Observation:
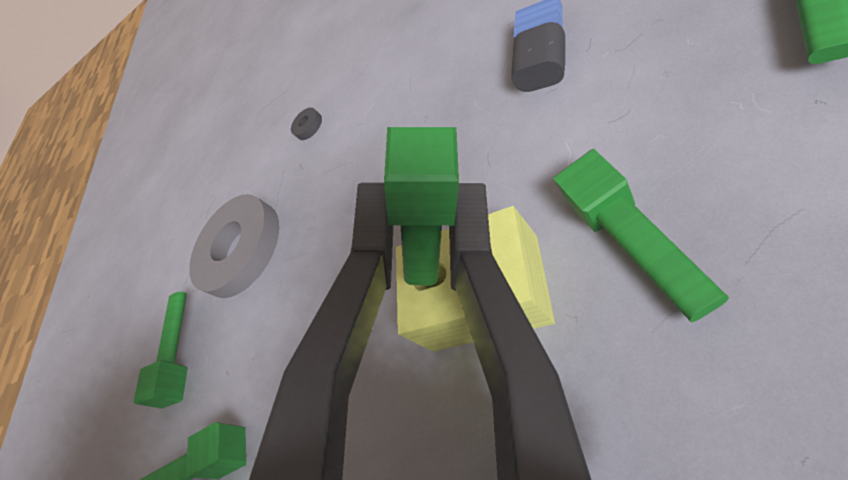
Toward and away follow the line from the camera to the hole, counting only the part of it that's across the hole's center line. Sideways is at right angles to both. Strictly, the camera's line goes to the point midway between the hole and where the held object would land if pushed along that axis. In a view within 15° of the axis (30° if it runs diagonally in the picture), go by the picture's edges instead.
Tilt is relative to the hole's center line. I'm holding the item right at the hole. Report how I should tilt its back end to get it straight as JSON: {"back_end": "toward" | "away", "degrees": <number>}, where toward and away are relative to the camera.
{"back_end": "away", "degrees": 22}

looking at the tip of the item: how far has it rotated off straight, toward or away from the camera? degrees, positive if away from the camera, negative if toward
+22°

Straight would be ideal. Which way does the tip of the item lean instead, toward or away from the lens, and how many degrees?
Away from the lens, 22°

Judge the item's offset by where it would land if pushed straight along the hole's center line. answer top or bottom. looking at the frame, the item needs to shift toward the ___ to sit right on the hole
top

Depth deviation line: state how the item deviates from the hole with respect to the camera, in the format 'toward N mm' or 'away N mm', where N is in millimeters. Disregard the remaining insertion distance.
toward 2 mm

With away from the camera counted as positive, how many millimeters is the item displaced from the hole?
-2 mm

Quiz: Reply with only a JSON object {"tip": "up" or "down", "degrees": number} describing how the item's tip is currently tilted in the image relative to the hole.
{"tip": "down", "degrees": 22}

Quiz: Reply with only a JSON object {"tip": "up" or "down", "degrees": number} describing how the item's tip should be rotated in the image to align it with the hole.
{"tip": "up", "degrees": 22}
